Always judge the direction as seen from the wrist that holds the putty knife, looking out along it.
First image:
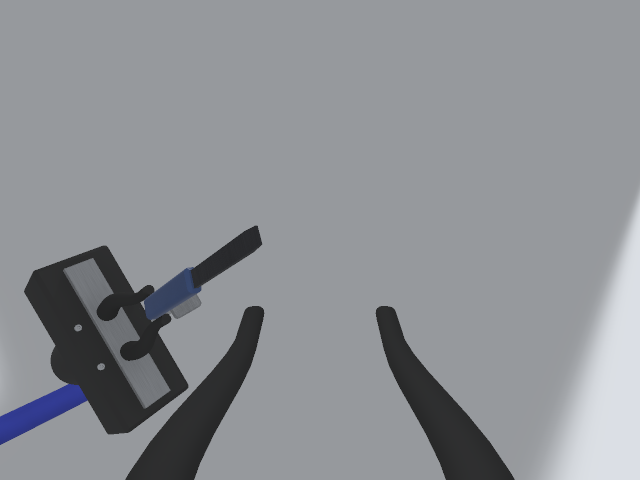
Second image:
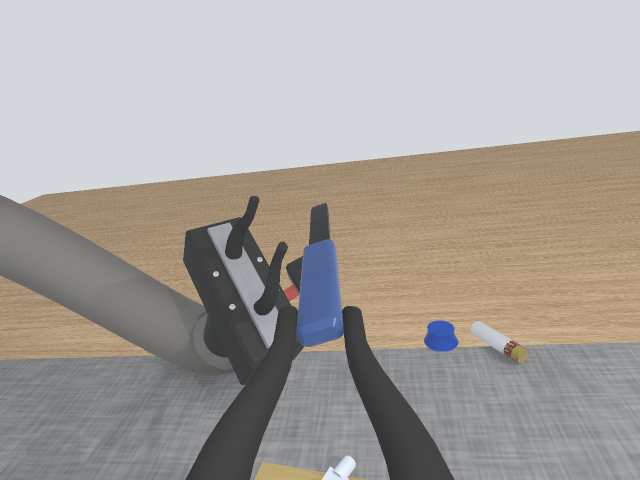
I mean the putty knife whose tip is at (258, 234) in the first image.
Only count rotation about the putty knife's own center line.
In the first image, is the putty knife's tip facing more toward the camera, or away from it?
toward
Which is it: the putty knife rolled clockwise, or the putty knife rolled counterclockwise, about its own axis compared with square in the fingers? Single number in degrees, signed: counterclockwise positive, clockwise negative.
20
